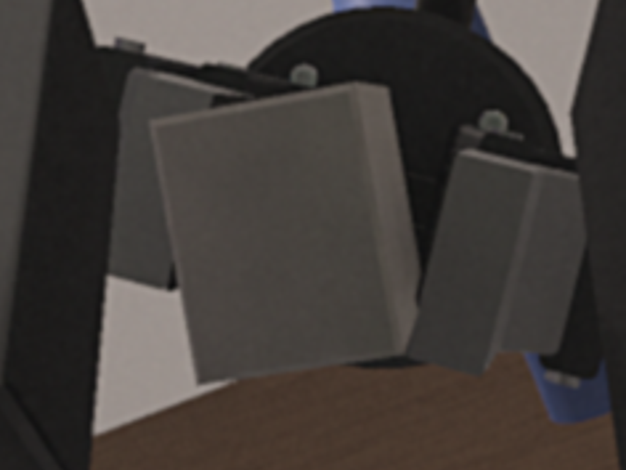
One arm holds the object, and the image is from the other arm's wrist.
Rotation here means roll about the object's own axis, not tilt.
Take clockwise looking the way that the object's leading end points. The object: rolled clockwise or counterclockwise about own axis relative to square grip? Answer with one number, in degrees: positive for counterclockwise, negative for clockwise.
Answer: -24
